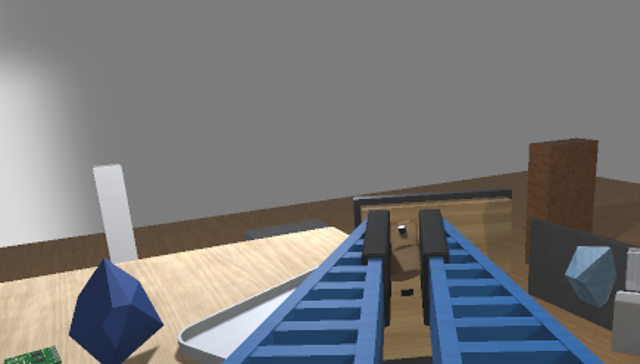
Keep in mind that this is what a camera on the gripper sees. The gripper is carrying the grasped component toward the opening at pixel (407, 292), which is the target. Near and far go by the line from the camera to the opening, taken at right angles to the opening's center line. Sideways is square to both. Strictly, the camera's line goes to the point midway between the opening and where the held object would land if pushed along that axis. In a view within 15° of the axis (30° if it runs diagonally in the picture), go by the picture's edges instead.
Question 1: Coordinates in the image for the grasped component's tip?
[404, 223]

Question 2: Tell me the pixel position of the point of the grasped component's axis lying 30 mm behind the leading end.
[405, 260]

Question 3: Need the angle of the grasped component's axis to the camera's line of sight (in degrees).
20 degrees

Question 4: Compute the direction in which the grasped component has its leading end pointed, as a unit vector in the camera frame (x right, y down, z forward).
[0.01, -0.37, 0.93]

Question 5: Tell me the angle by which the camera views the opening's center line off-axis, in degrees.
23 degrees

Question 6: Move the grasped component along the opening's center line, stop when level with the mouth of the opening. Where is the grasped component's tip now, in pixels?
[400, 215]

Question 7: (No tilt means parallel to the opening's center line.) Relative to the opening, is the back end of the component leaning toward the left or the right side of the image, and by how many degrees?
Toward the left side, 10 degrees

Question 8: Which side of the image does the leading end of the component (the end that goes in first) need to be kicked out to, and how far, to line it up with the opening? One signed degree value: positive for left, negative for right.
10°

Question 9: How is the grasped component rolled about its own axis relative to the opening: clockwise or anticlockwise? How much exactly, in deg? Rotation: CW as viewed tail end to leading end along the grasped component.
Can't tell exactly from this view: somewhere between 9 degrees anticlockwise and 44 degrees anticlockwise. A closer look or another angle would help.

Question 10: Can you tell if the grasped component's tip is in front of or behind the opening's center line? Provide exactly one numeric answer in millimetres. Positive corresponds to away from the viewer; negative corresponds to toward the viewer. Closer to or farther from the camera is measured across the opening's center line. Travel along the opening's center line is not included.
-27

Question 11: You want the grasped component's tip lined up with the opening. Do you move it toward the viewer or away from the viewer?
away

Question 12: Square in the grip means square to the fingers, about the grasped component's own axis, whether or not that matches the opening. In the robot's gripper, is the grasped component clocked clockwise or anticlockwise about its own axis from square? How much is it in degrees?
Unclear from this view: somewhere between 7 degrees anticlockwise and 42 degrees anticlockwise. A closer look or another angle would help.

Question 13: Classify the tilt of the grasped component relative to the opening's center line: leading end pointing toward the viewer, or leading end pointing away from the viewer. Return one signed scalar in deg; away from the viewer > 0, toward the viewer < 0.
-1

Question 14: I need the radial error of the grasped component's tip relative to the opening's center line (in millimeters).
28 mm
